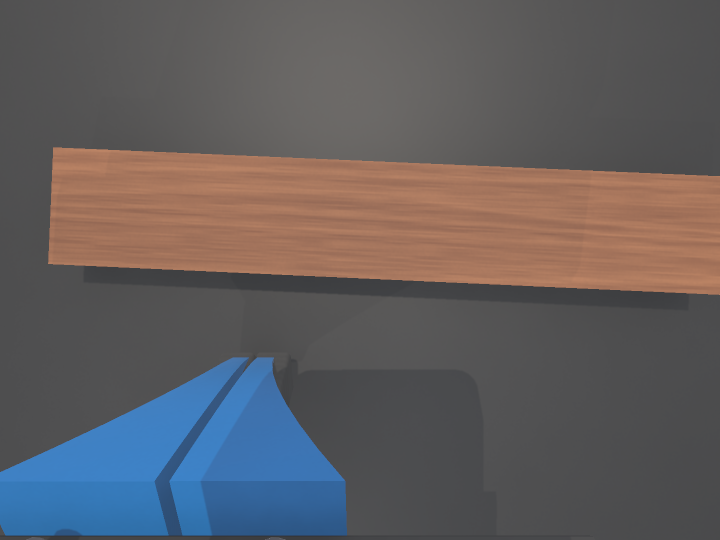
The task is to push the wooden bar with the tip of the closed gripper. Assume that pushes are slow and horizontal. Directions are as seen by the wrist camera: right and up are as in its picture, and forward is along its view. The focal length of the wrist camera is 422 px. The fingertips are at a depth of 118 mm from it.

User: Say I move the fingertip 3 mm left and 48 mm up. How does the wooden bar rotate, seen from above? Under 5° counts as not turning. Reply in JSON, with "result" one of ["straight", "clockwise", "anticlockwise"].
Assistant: {"result": "clockwise"}

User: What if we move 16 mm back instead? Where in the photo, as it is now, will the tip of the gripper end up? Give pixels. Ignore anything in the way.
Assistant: (241, 387)

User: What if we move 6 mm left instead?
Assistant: (235, 371)

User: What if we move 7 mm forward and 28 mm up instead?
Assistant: (263, 270)

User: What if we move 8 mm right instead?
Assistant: (284, 371)

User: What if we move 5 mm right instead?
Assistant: (276, 371)

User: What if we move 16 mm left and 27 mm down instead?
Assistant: (201, 466)
